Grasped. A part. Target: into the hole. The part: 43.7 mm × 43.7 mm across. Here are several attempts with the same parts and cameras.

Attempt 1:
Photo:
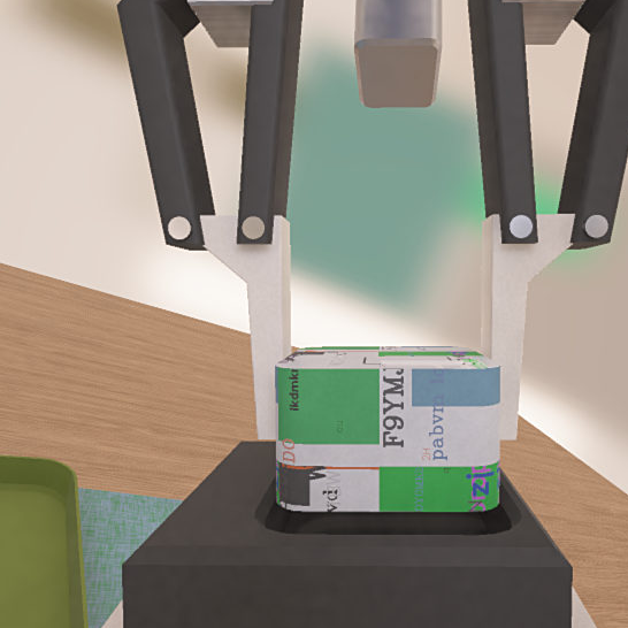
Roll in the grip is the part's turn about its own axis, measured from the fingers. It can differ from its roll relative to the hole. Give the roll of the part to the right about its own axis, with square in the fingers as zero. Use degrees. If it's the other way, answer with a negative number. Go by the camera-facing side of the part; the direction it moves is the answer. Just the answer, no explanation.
0

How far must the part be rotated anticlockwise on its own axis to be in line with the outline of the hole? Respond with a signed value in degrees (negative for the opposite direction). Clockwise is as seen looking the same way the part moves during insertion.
0

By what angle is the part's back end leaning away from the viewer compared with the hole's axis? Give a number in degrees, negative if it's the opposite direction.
0

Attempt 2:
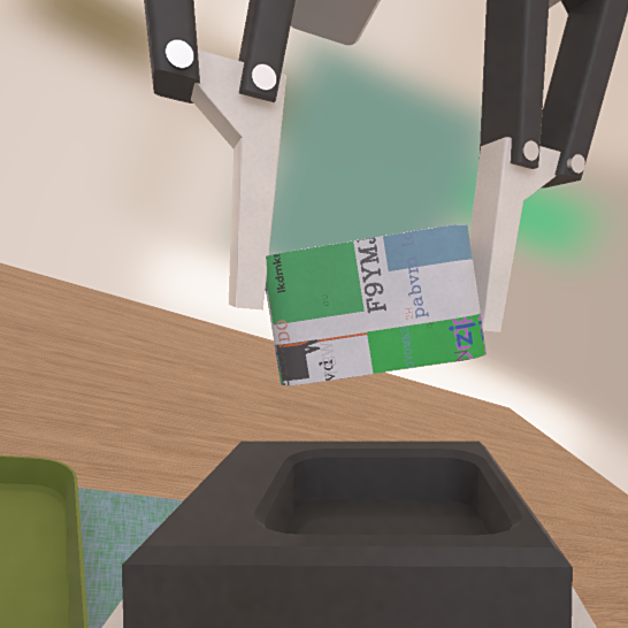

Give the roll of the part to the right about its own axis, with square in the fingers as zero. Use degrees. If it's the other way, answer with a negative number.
-27

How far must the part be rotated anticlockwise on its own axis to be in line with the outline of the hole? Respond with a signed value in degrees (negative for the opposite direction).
+2

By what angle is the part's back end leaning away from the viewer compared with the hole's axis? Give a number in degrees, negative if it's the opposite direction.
0

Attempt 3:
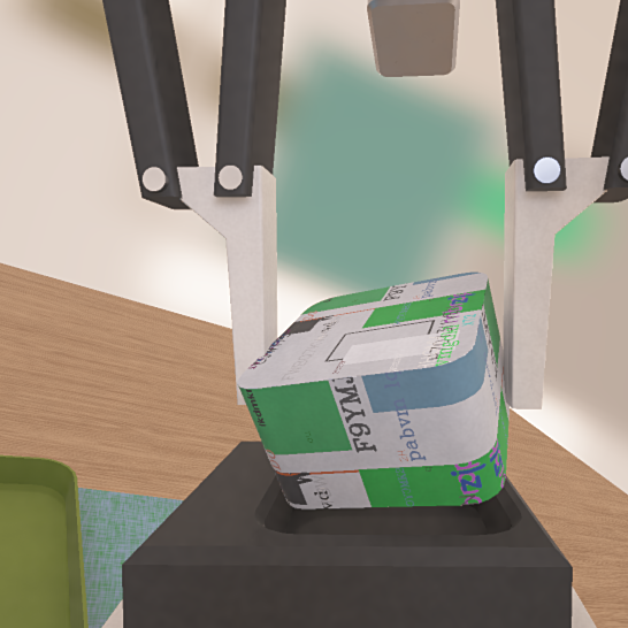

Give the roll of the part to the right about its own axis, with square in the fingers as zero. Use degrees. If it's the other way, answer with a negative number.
-11

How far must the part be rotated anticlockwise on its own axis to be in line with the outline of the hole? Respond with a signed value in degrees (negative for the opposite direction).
+18

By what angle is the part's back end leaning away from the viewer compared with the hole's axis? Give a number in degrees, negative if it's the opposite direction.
-19
